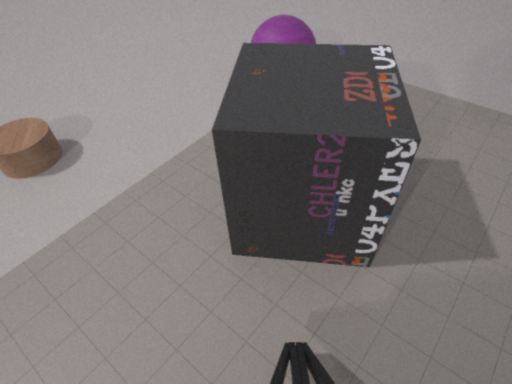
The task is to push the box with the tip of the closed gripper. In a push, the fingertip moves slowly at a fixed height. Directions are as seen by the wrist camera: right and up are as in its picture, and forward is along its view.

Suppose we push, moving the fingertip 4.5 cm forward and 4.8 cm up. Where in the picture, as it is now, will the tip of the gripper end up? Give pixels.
(285, 215)

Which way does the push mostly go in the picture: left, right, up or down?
up

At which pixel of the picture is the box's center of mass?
(306, 156)

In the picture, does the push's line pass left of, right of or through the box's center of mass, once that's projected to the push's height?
Left of it

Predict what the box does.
It slides, and turns clockwise by about 5° (seen from above).

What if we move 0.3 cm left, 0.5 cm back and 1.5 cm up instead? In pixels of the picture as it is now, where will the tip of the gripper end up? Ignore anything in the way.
(288, 311)

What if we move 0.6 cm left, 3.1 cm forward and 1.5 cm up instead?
(274, 286)

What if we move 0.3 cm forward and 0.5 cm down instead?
(294, 355)
